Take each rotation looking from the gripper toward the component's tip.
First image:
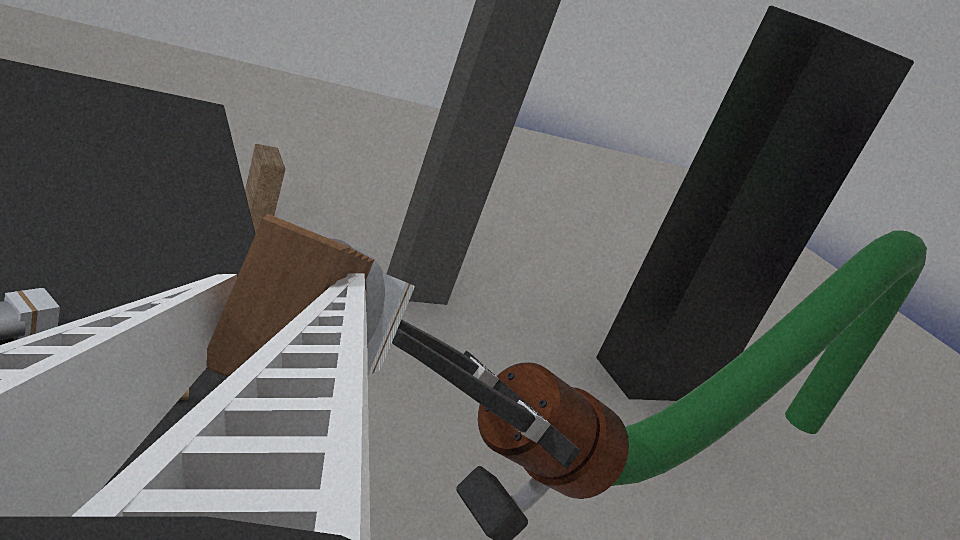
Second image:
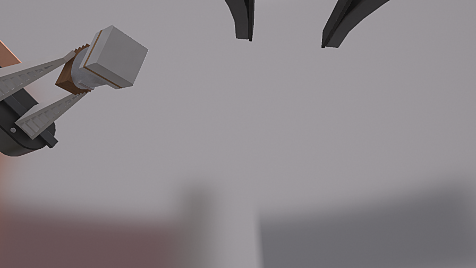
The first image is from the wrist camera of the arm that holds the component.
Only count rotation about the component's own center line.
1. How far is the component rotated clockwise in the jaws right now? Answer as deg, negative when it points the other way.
22
